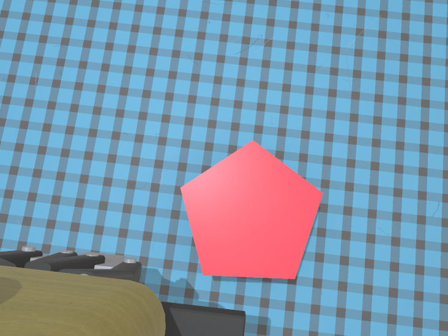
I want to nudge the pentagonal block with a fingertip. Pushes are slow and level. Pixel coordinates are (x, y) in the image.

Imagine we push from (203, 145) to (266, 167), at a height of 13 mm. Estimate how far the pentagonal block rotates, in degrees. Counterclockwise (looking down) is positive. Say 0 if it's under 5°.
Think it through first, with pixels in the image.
In the image, it goes mostly right.
The center of mass is at (249, 214).
The push's line passes above the center of mass.
Pushing right, above the center of mass, turns it clockwise.
Answer: -35
